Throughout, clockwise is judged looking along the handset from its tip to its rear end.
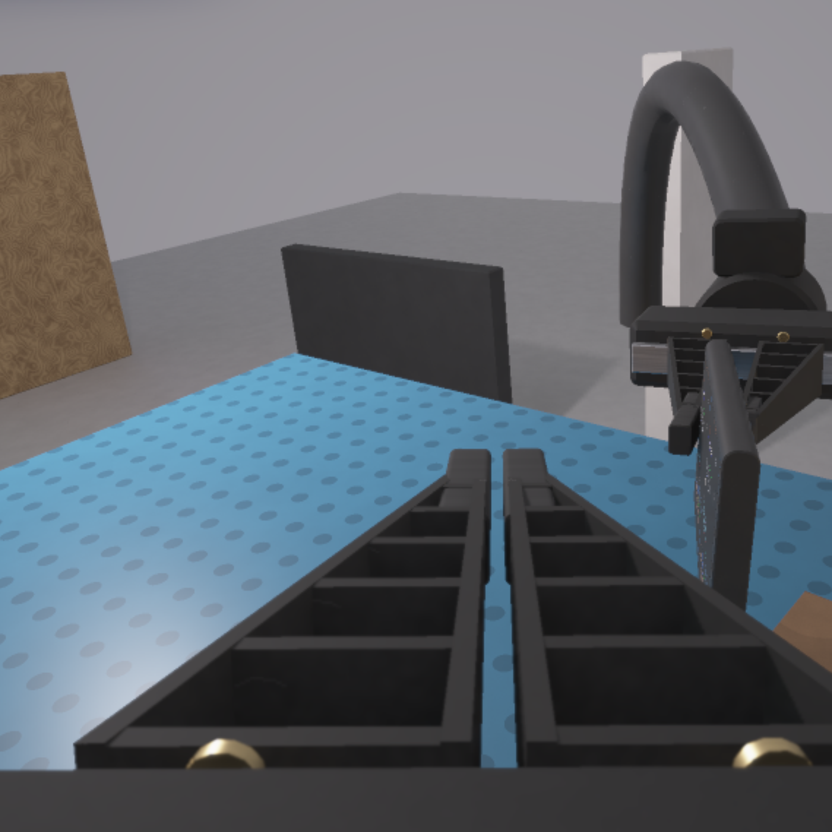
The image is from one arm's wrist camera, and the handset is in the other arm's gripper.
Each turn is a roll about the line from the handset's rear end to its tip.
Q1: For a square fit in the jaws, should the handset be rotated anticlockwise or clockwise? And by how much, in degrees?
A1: Anticlockwise, 3°

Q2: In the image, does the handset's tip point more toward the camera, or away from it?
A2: Toward
